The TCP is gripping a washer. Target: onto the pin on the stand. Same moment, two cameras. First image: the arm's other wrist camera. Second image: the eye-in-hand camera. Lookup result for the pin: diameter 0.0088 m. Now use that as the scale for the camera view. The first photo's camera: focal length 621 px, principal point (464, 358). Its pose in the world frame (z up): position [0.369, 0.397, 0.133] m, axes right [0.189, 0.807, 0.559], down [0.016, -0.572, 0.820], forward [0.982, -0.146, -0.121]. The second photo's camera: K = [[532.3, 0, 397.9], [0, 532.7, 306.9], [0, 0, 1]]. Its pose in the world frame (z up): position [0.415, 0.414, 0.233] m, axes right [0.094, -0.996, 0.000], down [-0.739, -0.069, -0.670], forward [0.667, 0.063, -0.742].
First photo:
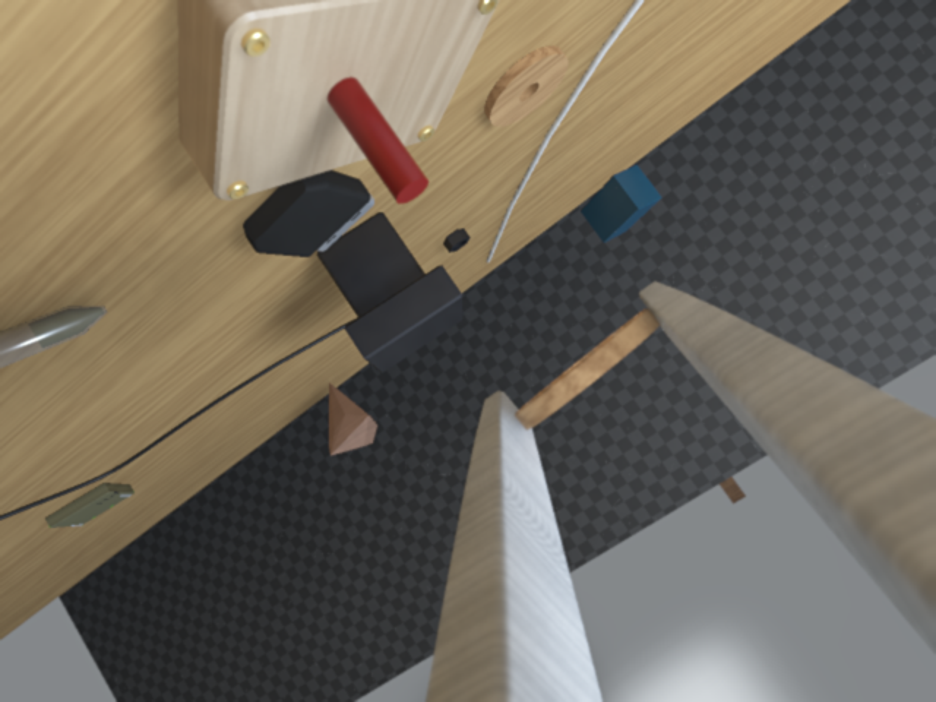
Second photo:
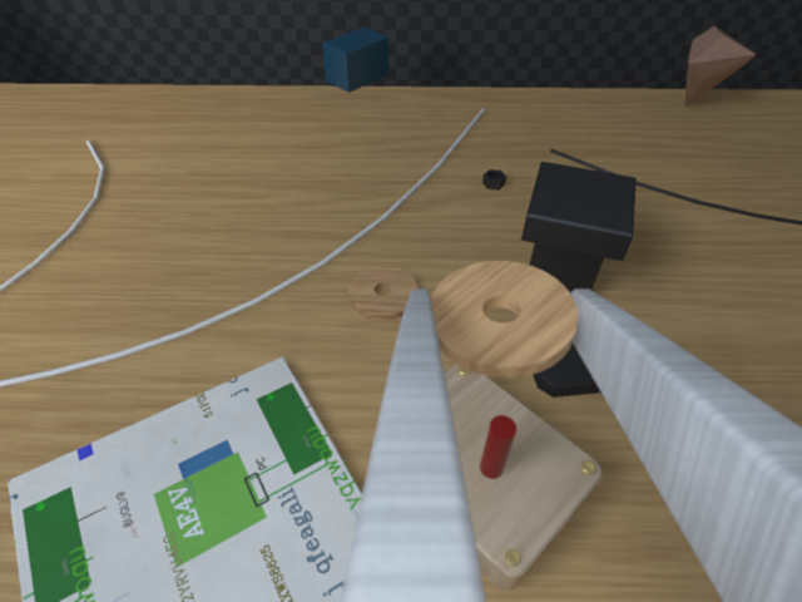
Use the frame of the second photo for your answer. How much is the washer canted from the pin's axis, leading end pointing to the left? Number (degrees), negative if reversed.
-4.7

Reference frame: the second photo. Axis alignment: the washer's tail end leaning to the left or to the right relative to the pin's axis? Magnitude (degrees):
4.7° left
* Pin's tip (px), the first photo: (412, 191)
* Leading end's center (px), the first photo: (579, 361)
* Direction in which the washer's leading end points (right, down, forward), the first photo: [-0.62, -0.77, 0.10]
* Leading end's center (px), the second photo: (500, 320)
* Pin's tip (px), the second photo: (503, 427)
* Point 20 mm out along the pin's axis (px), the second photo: (513, 393)
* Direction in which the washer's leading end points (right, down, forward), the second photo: [0.07, 0.69, 0.72]
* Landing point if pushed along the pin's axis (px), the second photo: (477, 426)
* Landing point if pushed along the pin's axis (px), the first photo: (441, 167)

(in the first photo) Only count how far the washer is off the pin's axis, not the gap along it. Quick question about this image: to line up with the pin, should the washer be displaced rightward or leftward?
It should be displaced leftward.

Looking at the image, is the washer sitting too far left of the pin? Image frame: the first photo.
No

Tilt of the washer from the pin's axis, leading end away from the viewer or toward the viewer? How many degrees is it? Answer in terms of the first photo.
1.5° toward

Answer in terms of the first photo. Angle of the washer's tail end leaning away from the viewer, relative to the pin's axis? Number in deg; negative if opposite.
1.5
